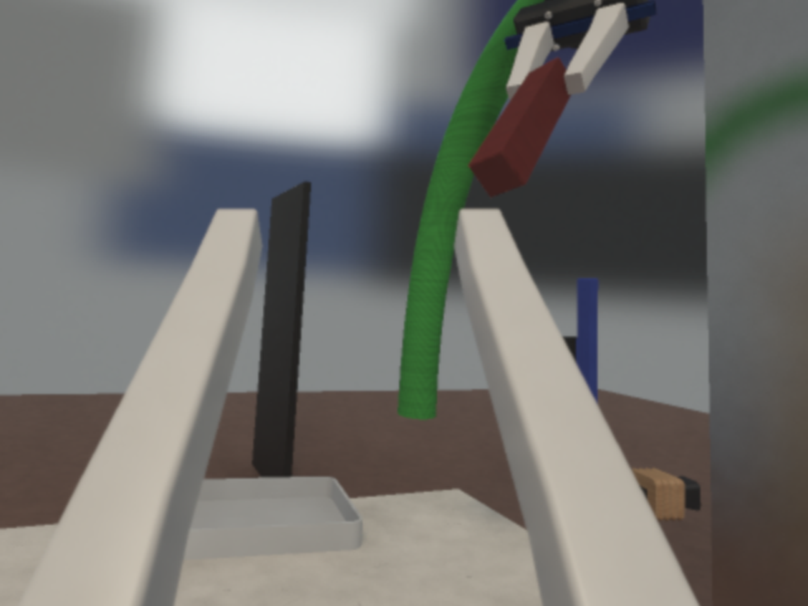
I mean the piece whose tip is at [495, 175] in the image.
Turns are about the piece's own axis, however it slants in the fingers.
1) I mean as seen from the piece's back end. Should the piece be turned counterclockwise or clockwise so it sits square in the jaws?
counterclockwise
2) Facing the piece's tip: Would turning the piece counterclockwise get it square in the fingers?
no
